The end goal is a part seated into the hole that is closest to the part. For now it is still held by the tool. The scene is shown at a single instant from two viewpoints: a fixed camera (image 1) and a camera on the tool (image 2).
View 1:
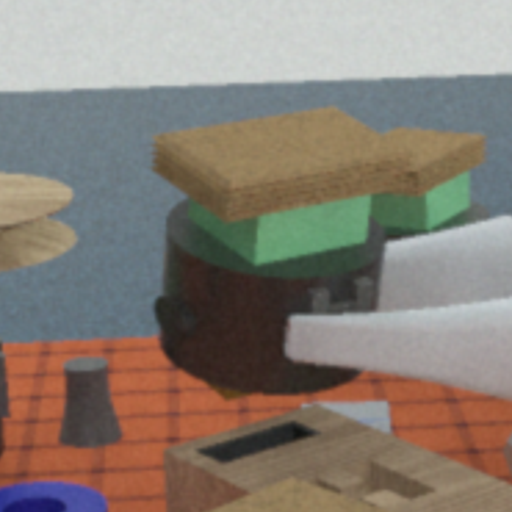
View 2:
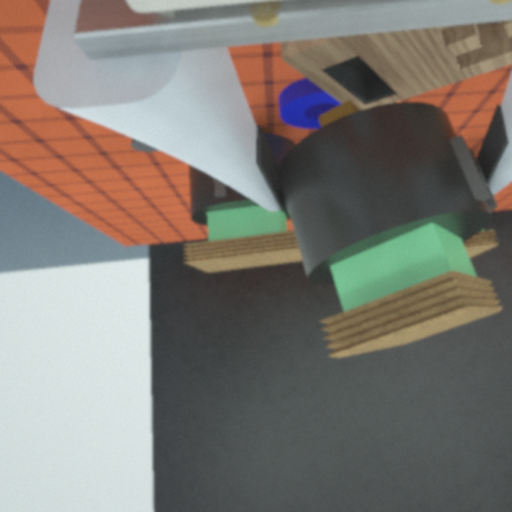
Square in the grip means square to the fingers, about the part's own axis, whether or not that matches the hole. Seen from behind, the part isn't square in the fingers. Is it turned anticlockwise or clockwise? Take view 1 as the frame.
anticlockwise
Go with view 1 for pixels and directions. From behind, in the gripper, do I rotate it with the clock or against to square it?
with
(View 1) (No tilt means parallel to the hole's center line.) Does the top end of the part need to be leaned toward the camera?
No
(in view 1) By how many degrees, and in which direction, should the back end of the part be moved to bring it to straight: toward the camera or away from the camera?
9°, away from the camera
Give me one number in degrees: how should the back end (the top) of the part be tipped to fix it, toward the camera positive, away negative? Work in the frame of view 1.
-9°
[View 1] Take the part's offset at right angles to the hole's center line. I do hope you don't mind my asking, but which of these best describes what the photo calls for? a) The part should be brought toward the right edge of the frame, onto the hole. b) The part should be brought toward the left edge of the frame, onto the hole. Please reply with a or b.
b
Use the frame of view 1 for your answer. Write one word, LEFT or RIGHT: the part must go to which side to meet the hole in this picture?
LEFT
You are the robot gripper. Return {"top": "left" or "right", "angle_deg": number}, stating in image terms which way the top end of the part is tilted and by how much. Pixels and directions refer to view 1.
{"top": "right", "angle_deg": 7}
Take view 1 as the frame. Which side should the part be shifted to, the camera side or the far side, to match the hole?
The camera side, 5.3 mm.
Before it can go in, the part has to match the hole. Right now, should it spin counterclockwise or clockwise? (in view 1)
counterclockwise
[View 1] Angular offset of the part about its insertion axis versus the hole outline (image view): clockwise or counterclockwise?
clockwise
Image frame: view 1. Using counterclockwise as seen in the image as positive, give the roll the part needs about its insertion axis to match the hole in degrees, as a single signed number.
2
